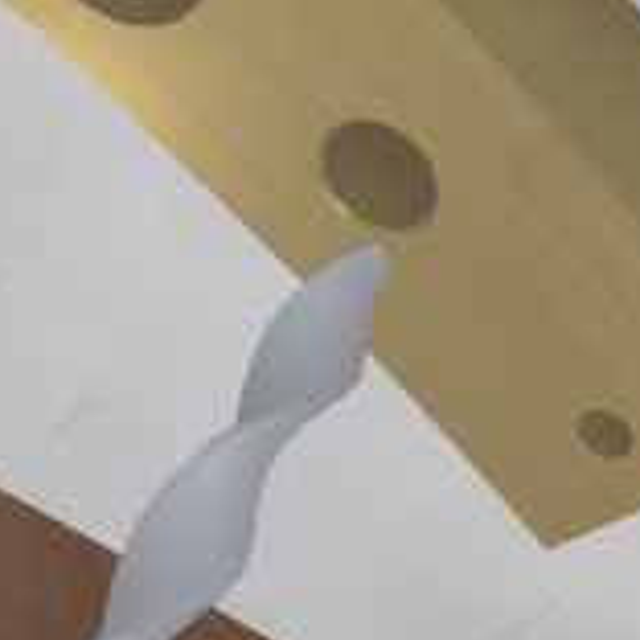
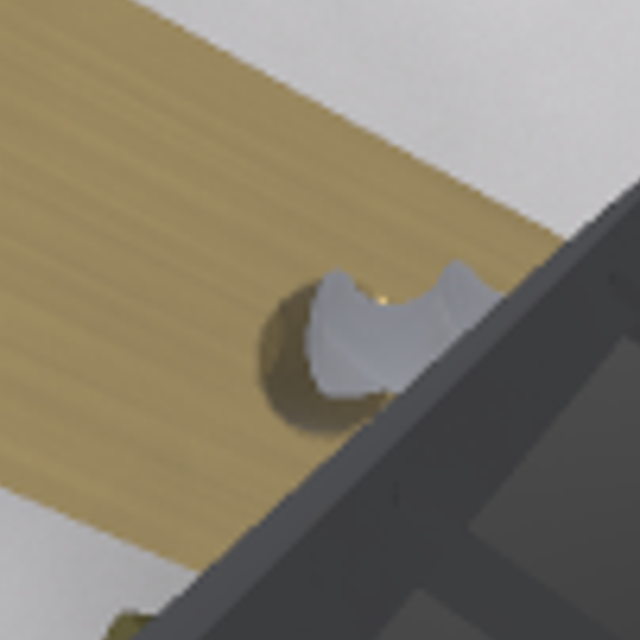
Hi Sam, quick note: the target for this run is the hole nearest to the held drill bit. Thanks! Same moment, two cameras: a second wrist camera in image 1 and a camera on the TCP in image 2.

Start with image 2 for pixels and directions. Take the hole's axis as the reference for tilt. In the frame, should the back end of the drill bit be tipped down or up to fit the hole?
down
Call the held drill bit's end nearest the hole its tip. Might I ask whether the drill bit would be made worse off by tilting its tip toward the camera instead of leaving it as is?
No
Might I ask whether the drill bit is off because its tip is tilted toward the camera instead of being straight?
No
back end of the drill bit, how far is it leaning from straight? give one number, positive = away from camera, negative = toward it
-5°
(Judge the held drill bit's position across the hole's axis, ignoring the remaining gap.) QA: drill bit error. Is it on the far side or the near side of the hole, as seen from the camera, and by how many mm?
Near side, 6 mm
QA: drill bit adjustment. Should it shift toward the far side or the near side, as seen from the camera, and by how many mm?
Far side, 6 mm
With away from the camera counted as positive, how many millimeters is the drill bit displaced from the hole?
-6 mm
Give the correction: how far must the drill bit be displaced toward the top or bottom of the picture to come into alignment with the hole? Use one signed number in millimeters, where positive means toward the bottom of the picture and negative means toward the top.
+2 mm
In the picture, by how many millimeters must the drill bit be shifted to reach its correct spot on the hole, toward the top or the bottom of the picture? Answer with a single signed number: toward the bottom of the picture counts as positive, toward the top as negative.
+2 mm
